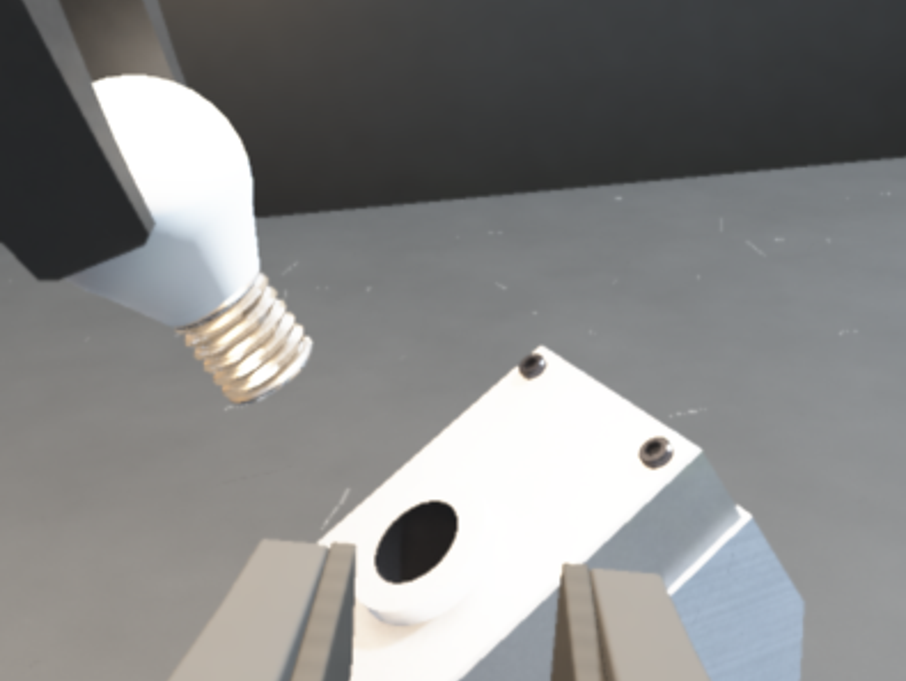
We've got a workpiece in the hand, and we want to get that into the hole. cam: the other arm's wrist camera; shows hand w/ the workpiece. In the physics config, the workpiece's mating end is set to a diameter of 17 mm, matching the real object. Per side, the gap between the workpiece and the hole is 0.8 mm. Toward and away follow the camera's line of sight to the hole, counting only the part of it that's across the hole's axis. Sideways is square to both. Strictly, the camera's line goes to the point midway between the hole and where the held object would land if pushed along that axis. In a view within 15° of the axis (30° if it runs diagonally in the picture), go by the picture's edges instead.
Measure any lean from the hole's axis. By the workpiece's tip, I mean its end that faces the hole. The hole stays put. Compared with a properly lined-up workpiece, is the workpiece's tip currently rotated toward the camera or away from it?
The tip is rotated 5° toward the camera.
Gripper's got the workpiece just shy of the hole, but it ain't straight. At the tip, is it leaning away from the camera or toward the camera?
Toward
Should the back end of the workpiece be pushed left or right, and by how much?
Left, 4°
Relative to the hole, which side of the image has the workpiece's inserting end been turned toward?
Left
